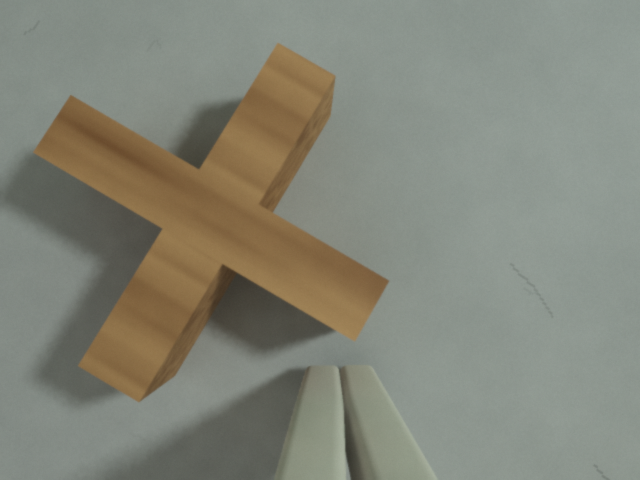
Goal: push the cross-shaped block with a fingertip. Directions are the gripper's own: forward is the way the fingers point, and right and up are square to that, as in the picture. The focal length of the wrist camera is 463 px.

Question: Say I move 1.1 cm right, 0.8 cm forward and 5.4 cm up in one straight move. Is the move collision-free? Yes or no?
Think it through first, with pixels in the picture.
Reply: Path of the gripper's tip: (339, 391) to (383, 172)
Height above the table: 0.4 cm to 1.0 cm
After 1.0 cm, a finger hits the cross-shaped block at (343, 327).
Answer: No

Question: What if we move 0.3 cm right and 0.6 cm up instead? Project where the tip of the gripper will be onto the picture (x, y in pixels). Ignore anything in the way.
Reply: (351, 368)
